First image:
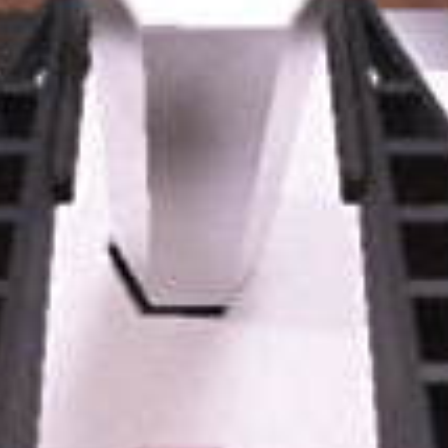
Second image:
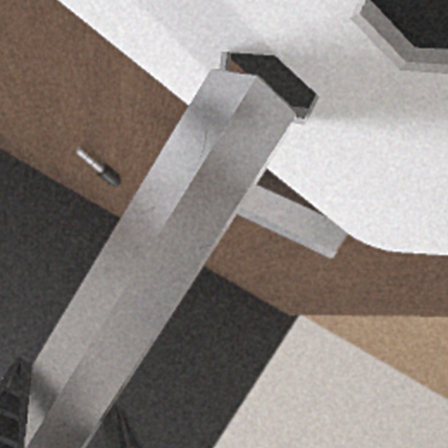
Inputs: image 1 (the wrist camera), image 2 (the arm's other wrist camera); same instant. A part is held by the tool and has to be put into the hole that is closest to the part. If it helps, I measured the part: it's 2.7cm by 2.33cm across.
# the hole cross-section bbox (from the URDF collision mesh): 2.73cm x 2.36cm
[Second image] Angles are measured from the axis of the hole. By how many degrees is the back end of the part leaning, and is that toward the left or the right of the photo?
2°, toward the left.
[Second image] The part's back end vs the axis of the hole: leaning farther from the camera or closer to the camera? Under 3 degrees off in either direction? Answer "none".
none
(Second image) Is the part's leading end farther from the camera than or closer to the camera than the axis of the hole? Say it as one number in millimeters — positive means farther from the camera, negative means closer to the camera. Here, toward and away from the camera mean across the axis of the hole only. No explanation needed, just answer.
-0.6
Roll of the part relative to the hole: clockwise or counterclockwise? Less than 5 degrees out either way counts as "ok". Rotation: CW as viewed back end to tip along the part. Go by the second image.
ok
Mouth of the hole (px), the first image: [182, 248]
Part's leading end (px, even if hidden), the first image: [191, 242]
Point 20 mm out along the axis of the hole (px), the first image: [180, 217]
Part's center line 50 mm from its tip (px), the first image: [198, 141]
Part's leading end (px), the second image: [251, 102]
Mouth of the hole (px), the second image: [265, 89]
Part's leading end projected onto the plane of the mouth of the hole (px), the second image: [260, 85]
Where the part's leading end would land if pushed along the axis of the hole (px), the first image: [191, 249]
